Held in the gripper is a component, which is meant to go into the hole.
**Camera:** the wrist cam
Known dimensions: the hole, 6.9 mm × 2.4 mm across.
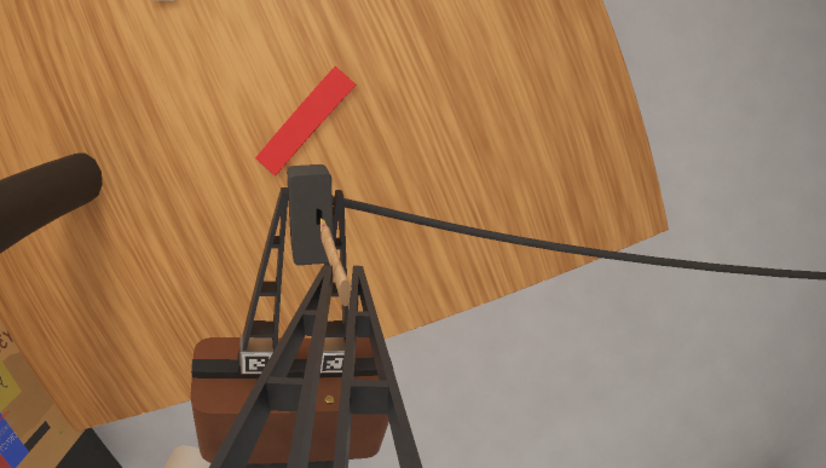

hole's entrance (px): [319, 216]
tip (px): [322, 226]
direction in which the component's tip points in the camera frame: [-0.20, -0.37, 0.91]
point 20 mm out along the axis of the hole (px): [325, 233]
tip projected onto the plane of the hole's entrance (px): [319, 216]
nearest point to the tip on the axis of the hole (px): [322, 225]
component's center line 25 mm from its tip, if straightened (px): [331, 250]
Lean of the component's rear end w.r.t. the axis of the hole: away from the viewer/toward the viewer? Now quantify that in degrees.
0°
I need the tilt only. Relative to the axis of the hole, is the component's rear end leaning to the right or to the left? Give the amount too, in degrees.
0°
